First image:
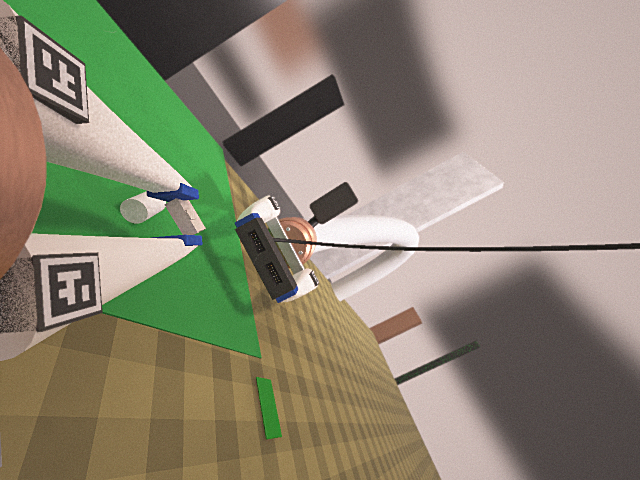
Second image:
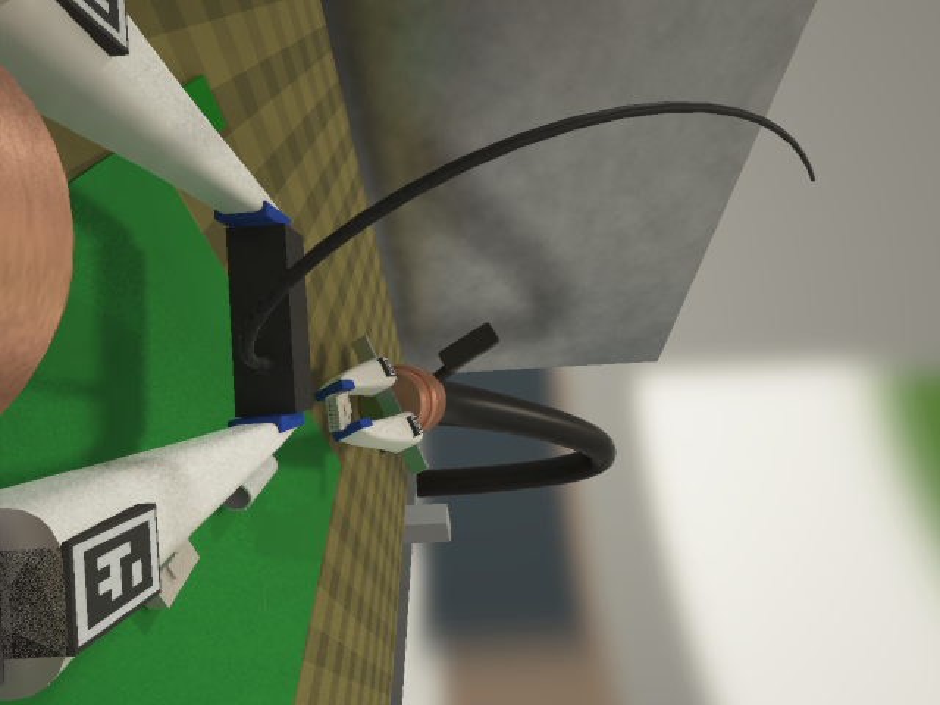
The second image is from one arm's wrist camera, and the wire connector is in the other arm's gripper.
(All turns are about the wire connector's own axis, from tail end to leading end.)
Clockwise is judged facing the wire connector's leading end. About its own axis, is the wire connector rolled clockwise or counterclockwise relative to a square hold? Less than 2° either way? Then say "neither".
clockwise
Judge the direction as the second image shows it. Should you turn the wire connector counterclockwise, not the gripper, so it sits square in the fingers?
yes
